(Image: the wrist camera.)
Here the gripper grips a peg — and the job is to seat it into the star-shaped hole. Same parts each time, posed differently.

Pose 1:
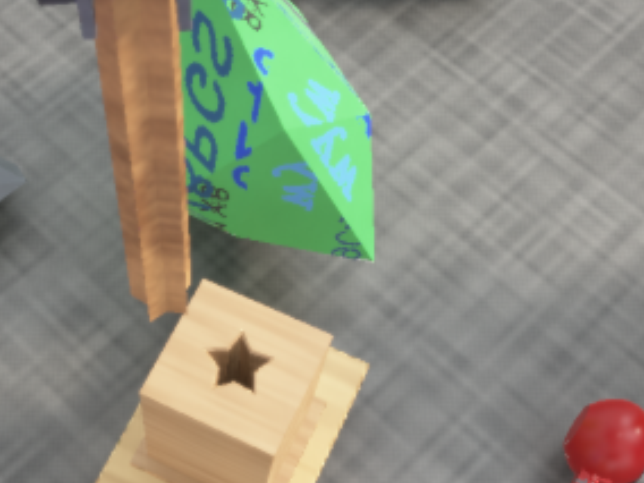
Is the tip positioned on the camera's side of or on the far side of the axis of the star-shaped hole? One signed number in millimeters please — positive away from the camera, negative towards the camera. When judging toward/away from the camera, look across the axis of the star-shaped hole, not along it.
5

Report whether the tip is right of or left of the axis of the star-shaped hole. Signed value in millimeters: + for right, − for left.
-9

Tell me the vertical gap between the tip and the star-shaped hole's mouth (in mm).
9

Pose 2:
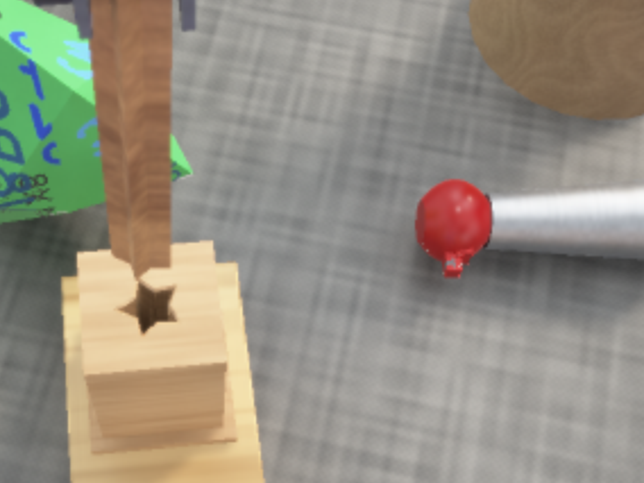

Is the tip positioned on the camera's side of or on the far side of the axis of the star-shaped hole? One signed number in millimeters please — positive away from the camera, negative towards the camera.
2

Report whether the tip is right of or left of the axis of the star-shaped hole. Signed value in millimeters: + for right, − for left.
0

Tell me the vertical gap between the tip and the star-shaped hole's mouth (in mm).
11

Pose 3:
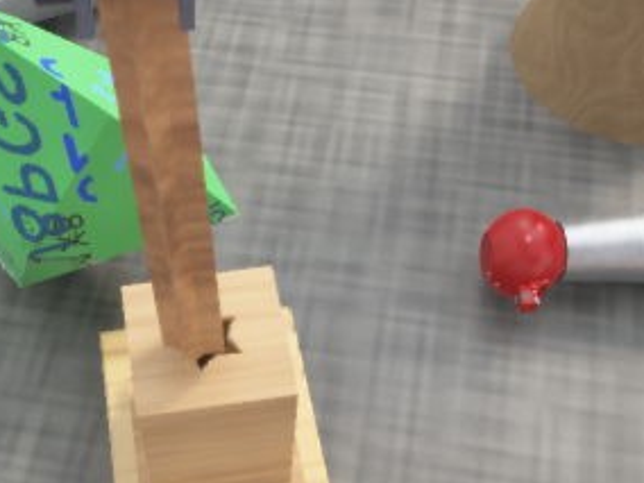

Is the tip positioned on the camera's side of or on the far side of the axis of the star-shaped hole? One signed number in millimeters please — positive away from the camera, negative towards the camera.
-1

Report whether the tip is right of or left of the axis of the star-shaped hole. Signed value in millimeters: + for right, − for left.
-1

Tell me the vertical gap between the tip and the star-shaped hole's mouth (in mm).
1

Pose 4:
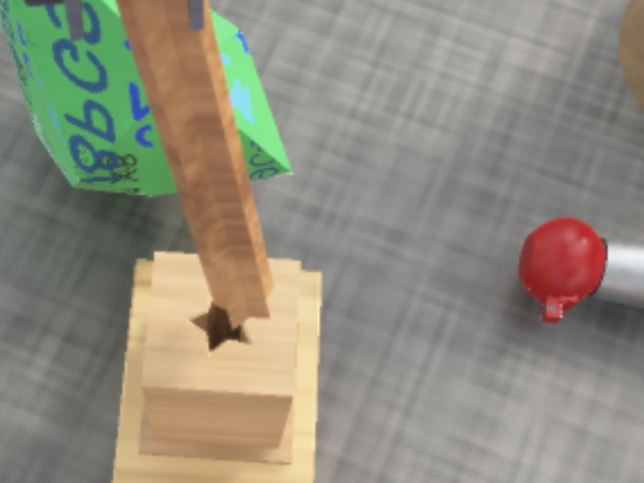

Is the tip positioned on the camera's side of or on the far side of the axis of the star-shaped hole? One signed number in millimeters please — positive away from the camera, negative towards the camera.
0

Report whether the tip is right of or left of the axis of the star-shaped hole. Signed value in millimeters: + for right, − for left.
3

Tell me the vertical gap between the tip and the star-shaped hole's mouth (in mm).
6

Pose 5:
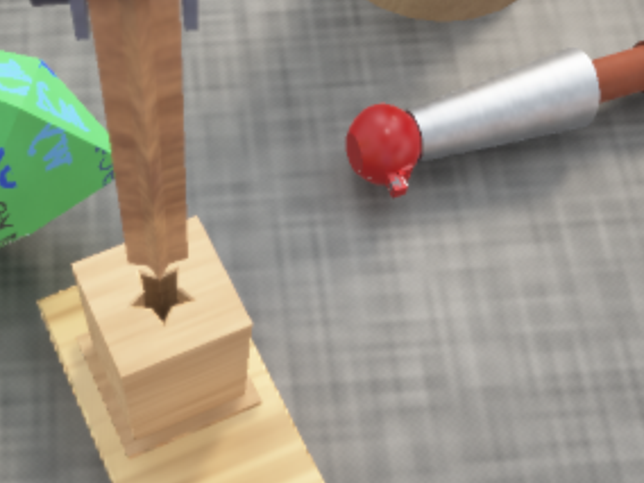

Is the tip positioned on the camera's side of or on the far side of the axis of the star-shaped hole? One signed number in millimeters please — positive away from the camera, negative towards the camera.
0

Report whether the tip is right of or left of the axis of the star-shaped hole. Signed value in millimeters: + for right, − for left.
0

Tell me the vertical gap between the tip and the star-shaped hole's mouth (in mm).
10

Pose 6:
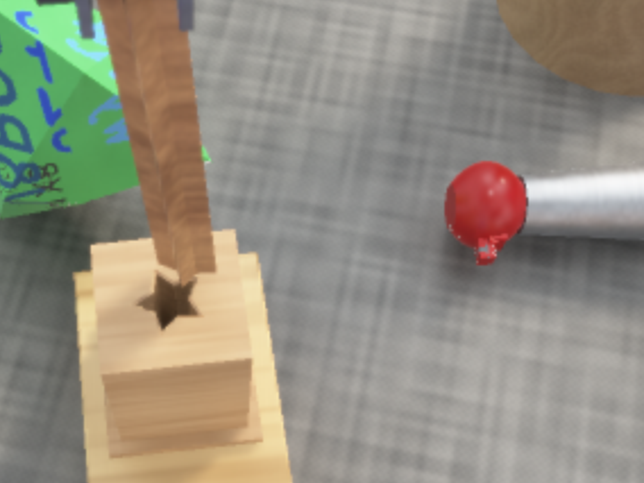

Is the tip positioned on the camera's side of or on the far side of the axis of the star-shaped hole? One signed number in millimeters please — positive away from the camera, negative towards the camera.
3

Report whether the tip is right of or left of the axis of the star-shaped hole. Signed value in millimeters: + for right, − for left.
3

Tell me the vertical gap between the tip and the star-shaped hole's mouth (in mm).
3

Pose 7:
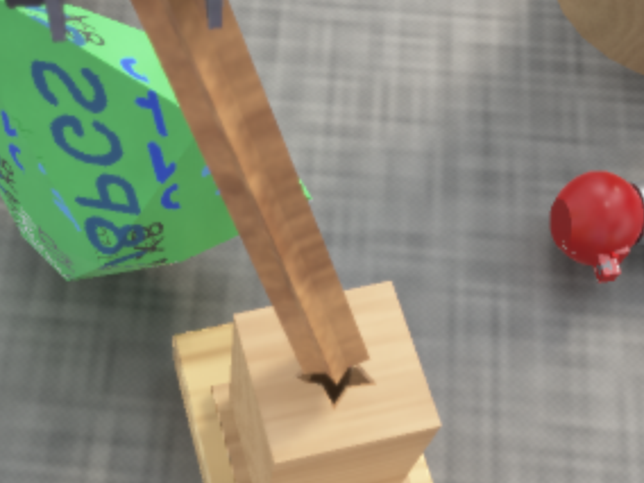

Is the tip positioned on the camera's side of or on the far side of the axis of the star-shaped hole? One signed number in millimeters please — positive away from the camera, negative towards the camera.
0

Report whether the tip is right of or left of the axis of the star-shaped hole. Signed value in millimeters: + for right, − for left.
0

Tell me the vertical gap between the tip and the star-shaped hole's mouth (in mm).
2

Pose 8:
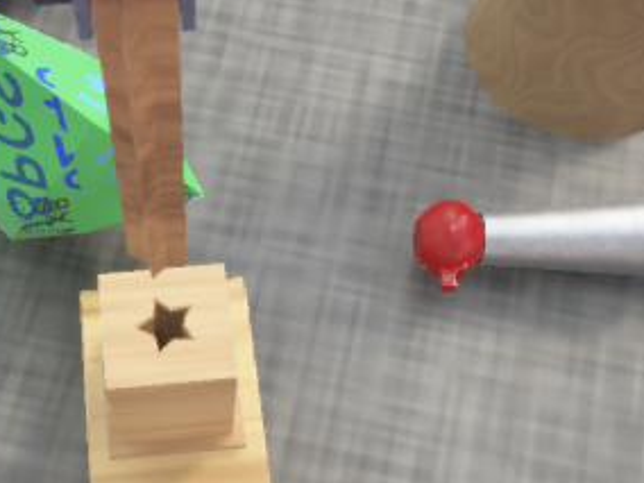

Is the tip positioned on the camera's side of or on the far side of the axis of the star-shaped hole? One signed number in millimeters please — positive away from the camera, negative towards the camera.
0

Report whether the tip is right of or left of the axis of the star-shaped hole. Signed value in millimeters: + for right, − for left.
0

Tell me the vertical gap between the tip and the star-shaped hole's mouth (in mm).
21
